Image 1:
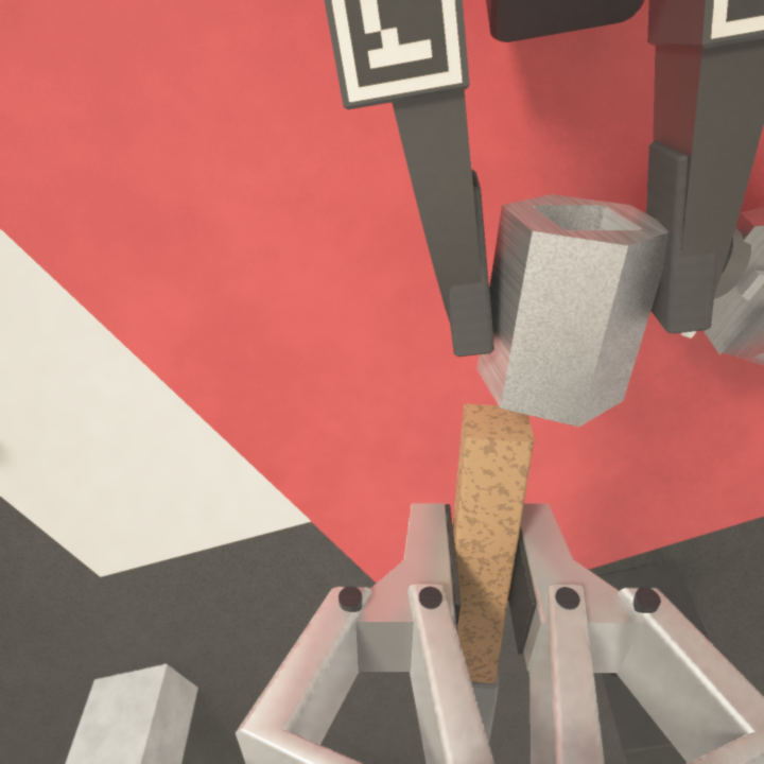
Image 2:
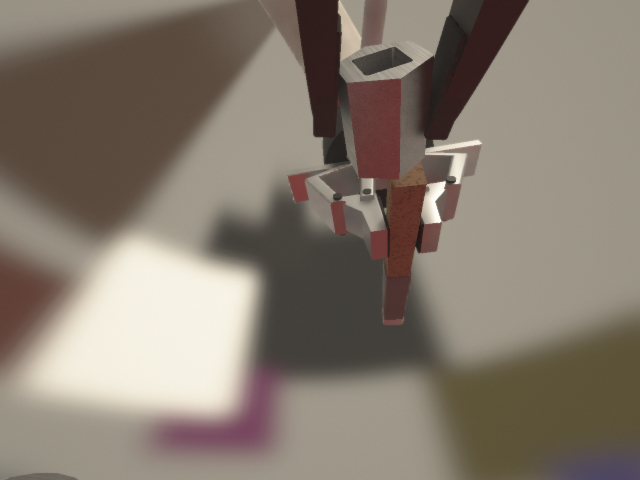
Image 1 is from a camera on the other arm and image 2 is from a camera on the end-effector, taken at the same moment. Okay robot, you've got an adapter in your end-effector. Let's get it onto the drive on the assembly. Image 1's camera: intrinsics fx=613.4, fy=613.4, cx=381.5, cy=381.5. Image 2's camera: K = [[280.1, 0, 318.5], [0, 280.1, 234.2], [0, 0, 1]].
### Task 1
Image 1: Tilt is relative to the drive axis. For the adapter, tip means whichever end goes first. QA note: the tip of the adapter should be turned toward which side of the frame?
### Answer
Right
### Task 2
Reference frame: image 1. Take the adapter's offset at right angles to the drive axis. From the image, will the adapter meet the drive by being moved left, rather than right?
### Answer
Yes
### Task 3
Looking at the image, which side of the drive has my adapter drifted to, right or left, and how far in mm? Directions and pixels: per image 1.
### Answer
Right, 8 mm
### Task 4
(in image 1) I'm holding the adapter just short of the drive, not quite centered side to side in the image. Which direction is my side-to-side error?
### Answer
Rightward.
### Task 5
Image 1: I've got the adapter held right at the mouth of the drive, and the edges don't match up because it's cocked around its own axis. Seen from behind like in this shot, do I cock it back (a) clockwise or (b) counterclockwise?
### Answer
a
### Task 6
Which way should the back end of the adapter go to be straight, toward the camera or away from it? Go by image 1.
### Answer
Away from the camera, by 2°.
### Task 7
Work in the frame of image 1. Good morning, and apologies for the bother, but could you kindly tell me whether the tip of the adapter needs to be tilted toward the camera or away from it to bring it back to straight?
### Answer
Toward
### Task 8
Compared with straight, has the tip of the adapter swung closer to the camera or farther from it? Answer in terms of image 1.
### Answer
farther
